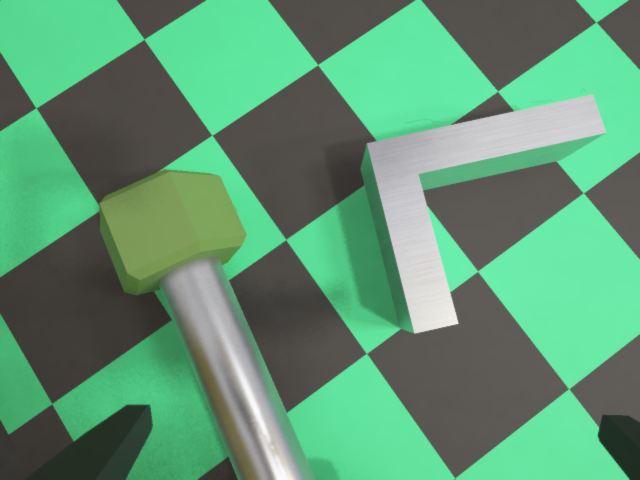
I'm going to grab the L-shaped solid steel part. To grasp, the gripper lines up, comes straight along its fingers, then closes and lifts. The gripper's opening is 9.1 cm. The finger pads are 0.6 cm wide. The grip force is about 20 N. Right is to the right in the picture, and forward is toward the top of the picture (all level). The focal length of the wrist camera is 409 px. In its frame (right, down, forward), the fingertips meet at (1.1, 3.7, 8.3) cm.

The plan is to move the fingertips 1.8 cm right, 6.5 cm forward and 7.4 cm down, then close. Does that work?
Yes

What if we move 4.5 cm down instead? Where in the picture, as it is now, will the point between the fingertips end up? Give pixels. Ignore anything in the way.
(357, 379)

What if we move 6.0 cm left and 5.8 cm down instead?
(182, 371)

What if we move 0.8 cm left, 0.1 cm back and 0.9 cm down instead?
(331, 413)
